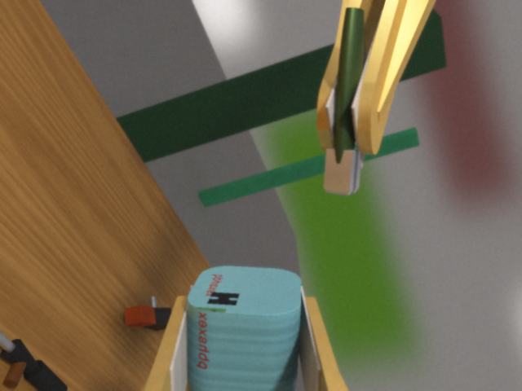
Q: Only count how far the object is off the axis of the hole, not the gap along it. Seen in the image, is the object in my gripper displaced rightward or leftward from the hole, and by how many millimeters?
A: Rightward, 27 mm
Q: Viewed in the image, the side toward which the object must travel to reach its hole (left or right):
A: Left
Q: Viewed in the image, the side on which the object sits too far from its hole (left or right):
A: Right
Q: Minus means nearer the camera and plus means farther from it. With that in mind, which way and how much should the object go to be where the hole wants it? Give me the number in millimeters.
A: +1 mm
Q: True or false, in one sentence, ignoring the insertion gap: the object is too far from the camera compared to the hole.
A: False, it is not too far from the camera.
